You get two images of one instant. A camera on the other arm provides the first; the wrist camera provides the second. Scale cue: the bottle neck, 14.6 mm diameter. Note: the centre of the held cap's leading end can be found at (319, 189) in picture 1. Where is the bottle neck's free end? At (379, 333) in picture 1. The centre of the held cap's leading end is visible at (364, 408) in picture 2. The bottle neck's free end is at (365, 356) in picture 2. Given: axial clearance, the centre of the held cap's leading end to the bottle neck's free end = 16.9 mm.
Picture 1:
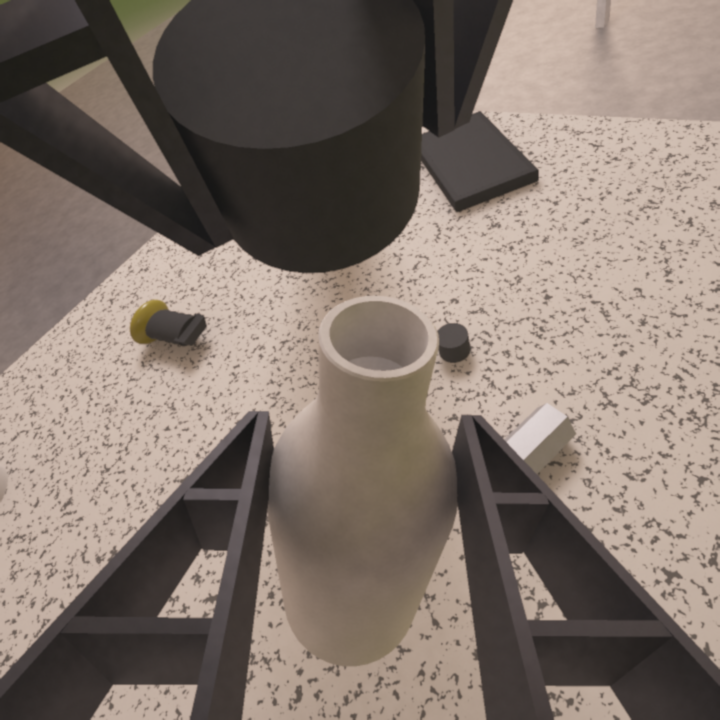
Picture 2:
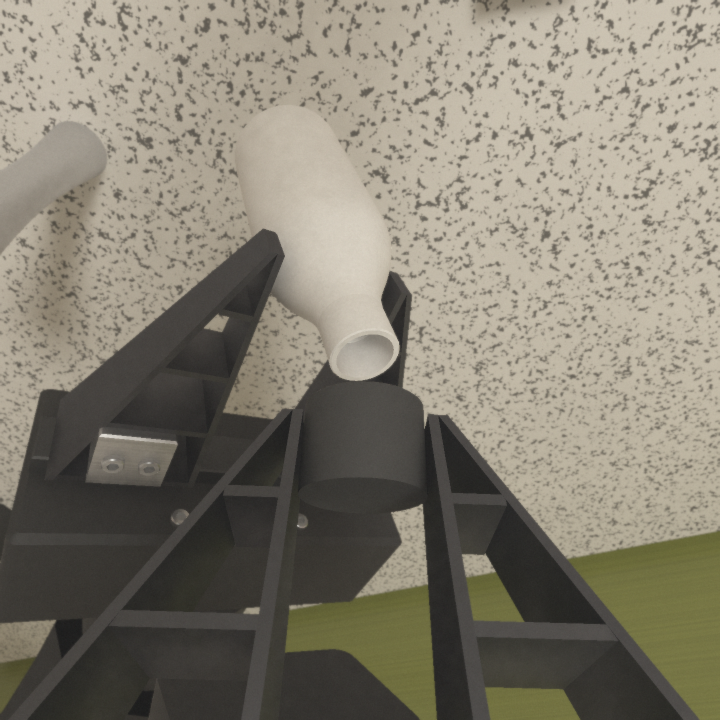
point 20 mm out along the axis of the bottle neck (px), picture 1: (396, 176)
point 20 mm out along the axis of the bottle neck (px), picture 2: (396, 436)
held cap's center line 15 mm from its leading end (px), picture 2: (362, 497)
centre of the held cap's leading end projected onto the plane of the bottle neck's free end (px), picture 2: (340, 340)
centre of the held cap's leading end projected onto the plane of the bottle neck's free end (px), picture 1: (320, 316)
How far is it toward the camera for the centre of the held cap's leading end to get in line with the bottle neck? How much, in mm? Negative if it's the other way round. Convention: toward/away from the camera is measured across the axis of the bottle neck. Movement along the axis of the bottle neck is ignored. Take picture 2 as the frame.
-6.8
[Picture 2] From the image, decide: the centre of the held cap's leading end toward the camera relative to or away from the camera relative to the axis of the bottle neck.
toward
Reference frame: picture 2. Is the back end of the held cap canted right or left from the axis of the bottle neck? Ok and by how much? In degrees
left, 19°
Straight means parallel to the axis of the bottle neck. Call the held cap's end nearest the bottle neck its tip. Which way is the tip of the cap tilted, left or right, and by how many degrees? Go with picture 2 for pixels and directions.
Right, 19 degrees
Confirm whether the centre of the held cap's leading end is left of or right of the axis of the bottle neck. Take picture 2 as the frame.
left
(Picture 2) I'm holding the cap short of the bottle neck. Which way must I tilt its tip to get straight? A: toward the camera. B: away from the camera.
B
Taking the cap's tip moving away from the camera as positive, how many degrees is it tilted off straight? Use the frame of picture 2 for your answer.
-9°
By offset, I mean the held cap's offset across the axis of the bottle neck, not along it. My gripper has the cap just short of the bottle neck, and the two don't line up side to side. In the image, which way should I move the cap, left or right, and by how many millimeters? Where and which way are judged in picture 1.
Right, 7.2 mm
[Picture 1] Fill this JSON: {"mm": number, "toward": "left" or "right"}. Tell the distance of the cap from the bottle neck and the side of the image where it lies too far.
{"mm": 7.2, "toward": "left"}
